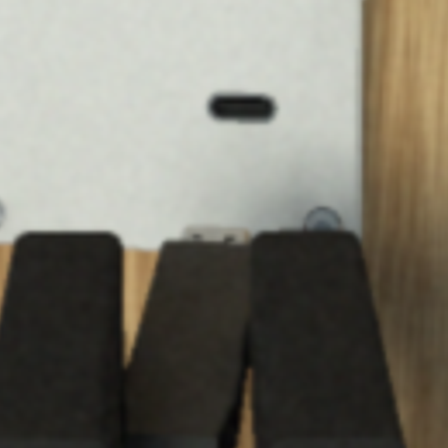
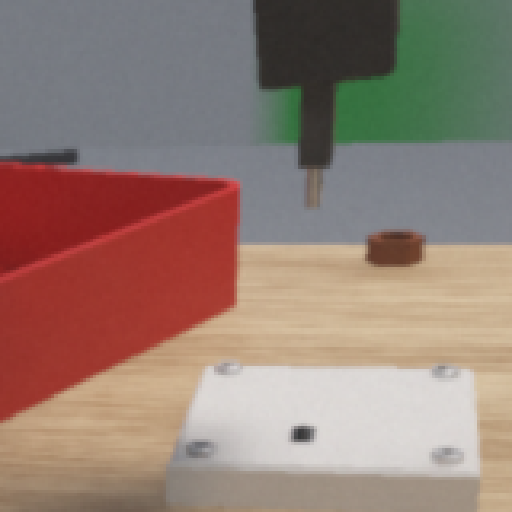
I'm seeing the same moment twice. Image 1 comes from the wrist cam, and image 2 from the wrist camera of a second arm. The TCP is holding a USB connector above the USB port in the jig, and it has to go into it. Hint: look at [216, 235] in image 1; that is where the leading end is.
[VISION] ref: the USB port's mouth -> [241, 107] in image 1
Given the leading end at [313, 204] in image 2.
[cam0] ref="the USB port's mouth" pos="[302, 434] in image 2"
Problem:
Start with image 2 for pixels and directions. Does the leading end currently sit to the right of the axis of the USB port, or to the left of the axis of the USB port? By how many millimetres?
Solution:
0.0 mm
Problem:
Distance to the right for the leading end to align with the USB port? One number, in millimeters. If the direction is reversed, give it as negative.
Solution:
0.0
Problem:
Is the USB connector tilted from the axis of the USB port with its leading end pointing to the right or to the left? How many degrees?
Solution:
0°
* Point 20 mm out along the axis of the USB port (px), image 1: [231, 161]
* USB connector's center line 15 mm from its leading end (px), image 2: [317, 114]
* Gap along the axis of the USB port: 42.2 mm
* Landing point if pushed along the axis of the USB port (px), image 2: [302, 434]
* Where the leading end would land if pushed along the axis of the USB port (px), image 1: [241, 107]
